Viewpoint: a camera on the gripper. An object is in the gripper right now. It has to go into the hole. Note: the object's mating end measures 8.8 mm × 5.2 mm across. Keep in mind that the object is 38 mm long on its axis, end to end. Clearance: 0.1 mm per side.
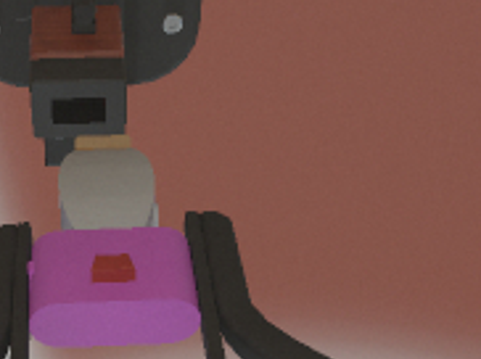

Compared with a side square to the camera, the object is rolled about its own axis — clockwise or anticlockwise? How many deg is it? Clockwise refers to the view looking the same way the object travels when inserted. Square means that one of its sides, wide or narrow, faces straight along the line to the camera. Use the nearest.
Clockwise, 2°
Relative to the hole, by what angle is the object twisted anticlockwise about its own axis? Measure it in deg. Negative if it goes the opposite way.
1
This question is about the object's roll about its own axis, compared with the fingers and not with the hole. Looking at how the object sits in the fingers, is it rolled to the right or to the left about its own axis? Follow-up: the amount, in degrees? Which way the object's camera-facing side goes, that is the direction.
Right, 2°
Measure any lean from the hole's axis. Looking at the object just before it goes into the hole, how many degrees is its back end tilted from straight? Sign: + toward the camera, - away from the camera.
+5°
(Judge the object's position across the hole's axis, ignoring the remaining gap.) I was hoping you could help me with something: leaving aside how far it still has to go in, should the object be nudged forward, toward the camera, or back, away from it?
forward
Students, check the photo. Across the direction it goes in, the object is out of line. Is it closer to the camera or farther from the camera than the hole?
Farther
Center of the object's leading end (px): (102, 147)
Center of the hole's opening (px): (78, 111)
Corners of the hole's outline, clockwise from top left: (51, 98), (106, 97), (106, 122), (52, 124)
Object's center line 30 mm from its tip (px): (111, 279)
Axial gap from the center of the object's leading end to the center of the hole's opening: 5.5 mm
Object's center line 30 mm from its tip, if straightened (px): (111, 292)
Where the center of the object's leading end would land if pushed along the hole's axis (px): (101, 125)
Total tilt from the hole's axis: 5°
